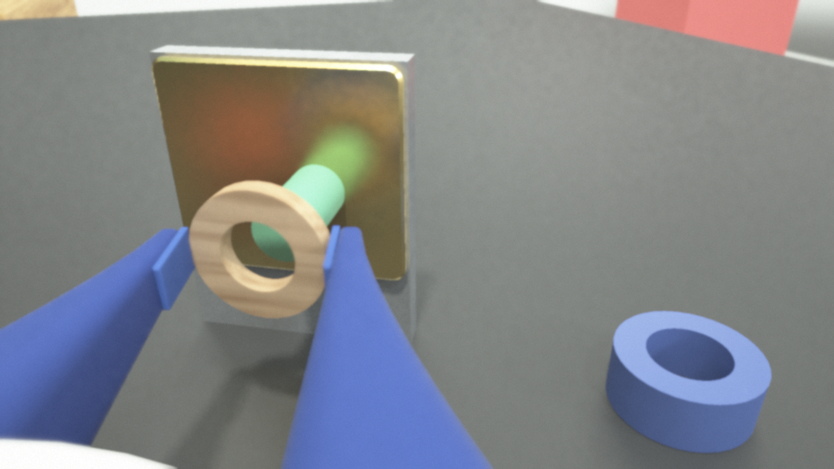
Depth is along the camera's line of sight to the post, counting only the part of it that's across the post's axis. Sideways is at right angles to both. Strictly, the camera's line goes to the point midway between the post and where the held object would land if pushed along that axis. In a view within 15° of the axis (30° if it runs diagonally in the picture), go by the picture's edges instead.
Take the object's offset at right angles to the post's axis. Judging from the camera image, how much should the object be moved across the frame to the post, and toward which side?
0.7 mm toward the right
